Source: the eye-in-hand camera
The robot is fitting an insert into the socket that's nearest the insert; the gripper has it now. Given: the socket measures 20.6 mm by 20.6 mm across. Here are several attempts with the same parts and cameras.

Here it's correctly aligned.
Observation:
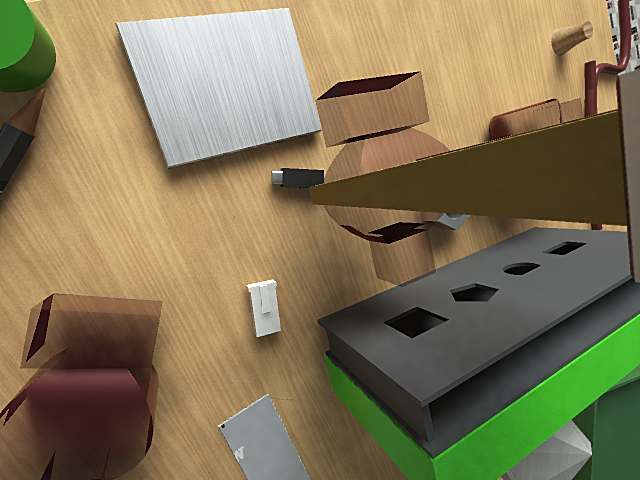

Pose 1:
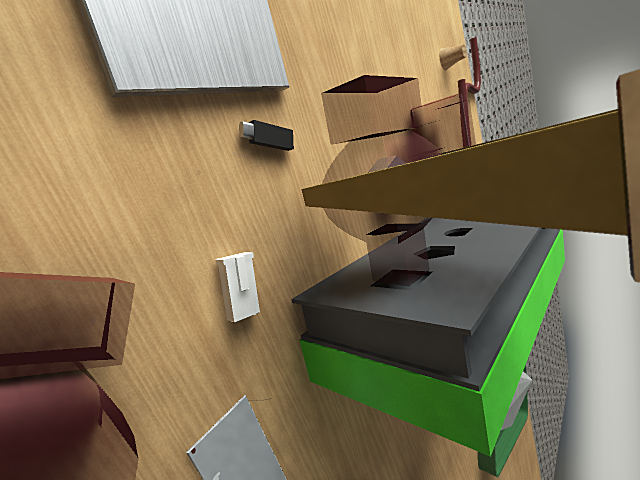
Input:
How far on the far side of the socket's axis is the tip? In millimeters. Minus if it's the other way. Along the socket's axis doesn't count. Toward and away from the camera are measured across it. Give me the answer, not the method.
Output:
-0.1

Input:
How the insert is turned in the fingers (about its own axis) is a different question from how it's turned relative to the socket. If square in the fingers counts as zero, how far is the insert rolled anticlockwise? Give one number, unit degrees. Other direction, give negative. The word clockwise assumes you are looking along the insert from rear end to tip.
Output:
20.9

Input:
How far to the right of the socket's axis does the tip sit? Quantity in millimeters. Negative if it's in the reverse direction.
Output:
0.1

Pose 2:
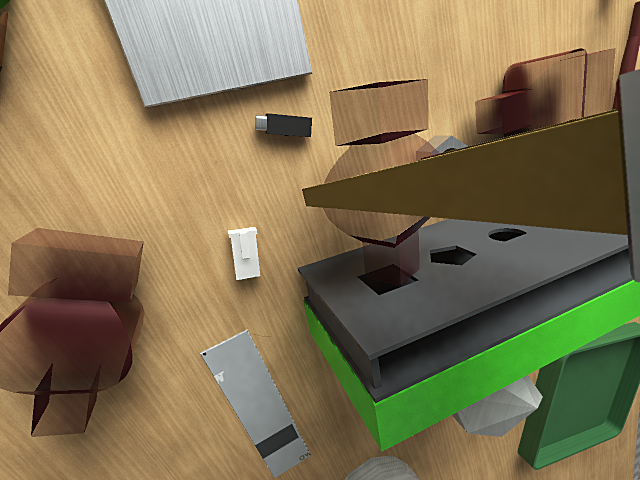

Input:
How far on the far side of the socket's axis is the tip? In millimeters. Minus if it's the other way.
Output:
1.7

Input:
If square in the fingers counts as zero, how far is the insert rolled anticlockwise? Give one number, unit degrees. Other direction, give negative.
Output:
22.4

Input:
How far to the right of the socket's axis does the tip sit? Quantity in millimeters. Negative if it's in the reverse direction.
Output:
2.9

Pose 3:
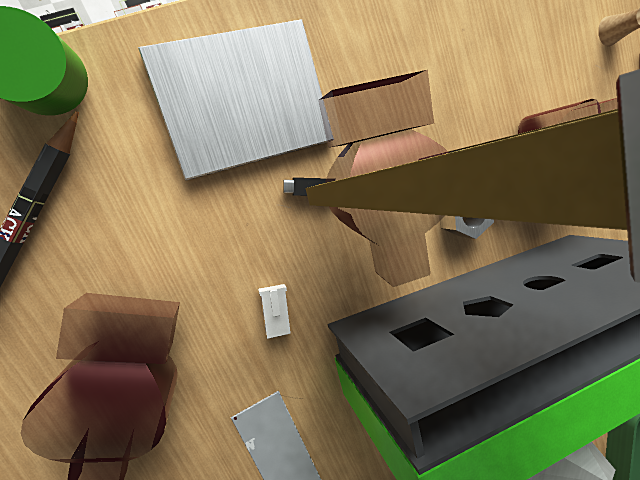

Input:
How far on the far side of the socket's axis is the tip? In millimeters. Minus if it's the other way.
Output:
5.2

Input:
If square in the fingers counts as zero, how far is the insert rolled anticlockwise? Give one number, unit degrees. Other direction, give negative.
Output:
-11.6

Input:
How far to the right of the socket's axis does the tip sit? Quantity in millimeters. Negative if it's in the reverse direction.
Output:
-2.7

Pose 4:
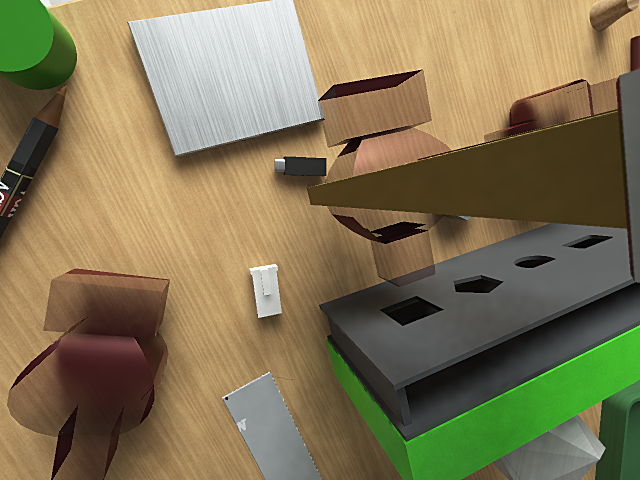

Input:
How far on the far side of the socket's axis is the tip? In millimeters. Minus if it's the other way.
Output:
-0.3

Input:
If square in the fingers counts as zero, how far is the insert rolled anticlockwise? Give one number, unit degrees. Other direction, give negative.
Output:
-6.9

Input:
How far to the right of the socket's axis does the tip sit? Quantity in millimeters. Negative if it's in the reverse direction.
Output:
1.1

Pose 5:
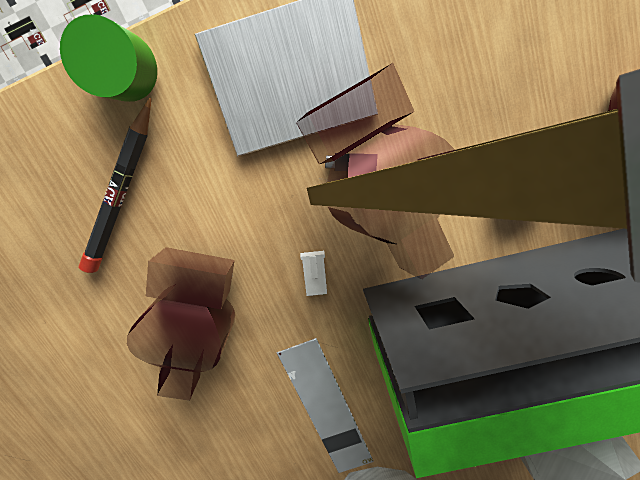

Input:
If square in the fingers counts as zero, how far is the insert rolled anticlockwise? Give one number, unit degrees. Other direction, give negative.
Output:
-10.1

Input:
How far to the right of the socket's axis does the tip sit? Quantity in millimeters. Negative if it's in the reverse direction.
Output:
-4.0

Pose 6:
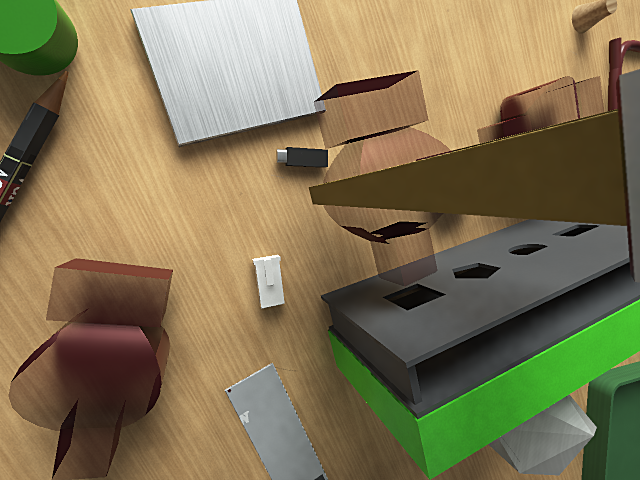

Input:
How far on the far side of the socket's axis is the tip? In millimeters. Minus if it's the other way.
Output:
-4.7

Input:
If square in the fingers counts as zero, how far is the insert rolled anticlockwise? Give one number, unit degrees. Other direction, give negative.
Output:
0.0

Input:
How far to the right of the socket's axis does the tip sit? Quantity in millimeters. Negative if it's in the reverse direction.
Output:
-0.5

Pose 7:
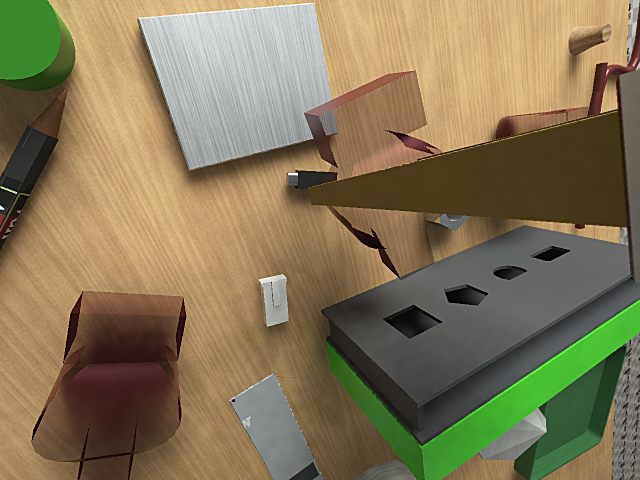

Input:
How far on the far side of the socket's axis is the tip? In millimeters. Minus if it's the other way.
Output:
2.8

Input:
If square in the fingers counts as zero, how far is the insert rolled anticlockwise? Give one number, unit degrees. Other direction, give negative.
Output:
-10.4

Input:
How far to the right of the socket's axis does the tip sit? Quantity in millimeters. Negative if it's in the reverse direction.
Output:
0.7
